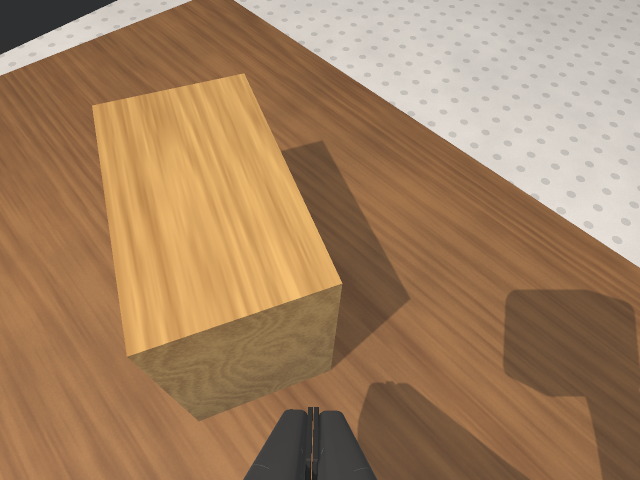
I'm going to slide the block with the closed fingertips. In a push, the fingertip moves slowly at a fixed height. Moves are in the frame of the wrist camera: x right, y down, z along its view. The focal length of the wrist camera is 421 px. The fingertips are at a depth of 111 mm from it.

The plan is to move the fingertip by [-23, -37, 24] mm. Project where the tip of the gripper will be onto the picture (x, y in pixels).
[243, 284]

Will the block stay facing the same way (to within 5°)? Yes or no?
Yes
